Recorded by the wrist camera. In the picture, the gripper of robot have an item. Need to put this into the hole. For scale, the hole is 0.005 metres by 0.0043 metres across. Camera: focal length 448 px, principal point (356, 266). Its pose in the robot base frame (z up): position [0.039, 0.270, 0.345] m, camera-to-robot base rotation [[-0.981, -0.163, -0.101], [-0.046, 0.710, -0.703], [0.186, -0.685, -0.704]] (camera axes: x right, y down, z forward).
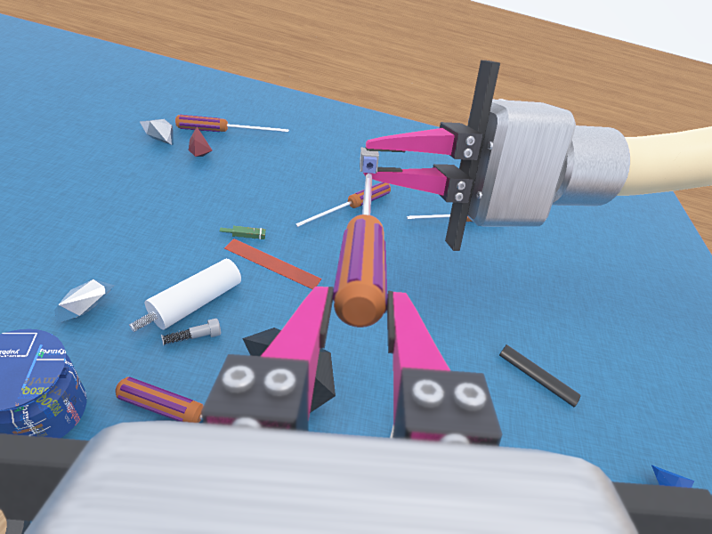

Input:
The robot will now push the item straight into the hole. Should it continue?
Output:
Not yet. Tilt the item's tail end 3° right, pivoting on its tip. Turn it 11° clockwise, as seen from its tail end. Move the item 1 mm right and 3 mm toward the camera. Then slide it straight in.
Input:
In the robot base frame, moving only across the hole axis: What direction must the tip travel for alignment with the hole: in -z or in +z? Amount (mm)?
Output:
3 mm +z
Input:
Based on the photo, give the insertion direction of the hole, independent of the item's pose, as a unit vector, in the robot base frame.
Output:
[0.00, -0.95, -0.30]
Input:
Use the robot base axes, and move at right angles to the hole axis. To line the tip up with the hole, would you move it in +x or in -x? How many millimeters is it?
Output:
0 mm
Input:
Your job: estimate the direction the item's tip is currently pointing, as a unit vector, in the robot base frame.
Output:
[-0.06, -0.95, -0.30]
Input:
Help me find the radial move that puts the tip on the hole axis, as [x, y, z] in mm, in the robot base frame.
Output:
[-0.5, -0.9, 2.8]
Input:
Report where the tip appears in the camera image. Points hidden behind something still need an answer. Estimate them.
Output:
(368, 176)
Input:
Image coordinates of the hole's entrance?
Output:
(369, 166)
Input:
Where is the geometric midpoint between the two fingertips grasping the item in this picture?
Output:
(360, 295)
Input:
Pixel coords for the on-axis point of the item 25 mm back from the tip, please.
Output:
(368, 189)
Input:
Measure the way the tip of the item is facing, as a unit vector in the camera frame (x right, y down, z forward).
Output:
[0.05, -0.46, 0.88]
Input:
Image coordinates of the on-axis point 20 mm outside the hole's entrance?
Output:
(371, 175)
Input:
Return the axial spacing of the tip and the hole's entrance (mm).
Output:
13
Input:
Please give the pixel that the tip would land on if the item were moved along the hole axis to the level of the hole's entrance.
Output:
(368, 170)
